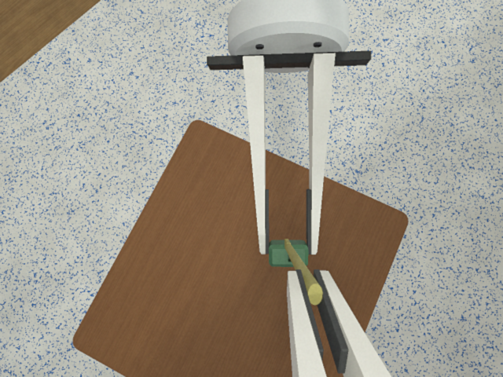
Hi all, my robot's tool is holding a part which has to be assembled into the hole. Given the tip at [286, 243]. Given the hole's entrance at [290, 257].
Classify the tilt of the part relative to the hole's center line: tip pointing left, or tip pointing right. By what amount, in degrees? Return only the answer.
left, 6°
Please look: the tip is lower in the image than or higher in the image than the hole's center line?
higher
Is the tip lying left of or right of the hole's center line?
left
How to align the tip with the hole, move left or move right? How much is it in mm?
right, 3 mm
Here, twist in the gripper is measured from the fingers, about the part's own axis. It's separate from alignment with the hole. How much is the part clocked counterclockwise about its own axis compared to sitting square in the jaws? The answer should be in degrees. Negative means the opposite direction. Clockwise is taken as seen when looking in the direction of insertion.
0
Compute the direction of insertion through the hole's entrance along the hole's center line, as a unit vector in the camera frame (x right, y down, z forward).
[0.07, -0.06, 1.00]
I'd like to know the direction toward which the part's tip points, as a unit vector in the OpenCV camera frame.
[-0.03, -0.08, 1.00]
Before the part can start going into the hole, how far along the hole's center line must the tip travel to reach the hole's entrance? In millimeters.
1 mm
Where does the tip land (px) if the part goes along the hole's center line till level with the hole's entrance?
[286, 242]
